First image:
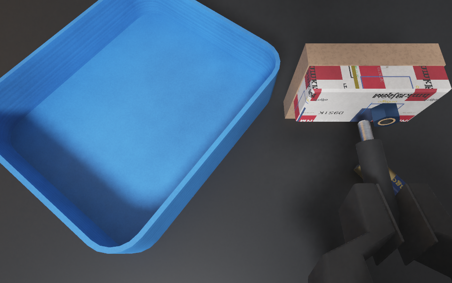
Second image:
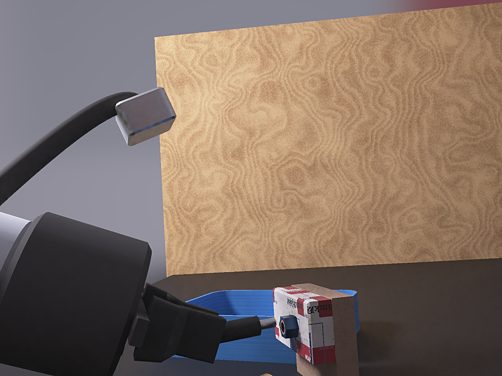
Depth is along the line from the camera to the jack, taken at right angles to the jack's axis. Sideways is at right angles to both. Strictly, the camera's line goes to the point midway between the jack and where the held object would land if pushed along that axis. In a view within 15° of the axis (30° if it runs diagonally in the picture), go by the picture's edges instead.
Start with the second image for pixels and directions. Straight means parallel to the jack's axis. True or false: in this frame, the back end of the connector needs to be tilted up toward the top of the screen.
True
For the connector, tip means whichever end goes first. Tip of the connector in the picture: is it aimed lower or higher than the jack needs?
higher
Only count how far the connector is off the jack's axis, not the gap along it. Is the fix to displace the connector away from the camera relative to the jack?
No
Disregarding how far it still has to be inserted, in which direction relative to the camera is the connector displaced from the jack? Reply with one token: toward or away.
away
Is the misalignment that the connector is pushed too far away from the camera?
Yes
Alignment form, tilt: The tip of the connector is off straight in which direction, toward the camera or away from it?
The tip is off straight by 2.4° away from the camera.
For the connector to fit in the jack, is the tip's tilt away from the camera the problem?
Yes
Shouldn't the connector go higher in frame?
No
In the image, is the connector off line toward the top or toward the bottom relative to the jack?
Toward the top
